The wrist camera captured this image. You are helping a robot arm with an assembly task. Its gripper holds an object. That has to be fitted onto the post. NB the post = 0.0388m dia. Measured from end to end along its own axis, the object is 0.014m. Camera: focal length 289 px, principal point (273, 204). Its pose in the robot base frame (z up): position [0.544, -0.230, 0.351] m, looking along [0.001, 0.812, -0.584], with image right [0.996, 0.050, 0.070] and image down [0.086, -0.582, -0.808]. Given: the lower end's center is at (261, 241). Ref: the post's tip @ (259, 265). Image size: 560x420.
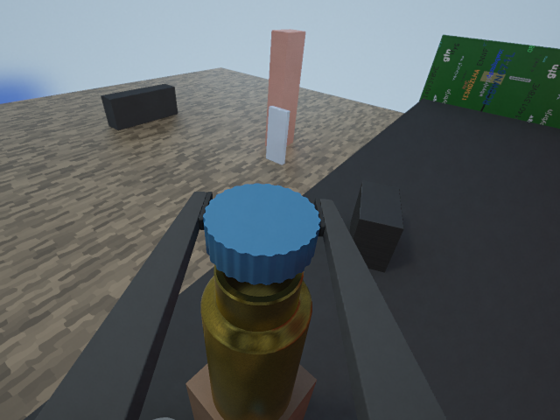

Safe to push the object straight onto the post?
Yes. It's lined up and straight, so push it straight on.
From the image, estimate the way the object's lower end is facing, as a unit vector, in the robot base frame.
[0.00, 0.00, -1.00]
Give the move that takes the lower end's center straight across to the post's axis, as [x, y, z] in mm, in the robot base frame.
[-0.1, 0.1, 0.0]
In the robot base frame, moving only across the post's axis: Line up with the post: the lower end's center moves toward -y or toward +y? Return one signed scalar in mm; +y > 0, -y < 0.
0
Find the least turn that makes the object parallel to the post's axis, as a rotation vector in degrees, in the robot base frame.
[0, 0, 0]
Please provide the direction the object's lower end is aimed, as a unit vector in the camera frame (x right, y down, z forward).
[-0.07, 0.81, 0.58]
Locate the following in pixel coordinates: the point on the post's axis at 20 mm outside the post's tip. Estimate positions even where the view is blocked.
(261, 230)
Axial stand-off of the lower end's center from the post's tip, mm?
14 mm
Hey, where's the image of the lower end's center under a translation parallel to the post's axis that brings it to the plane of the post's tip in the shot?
(259, 265)
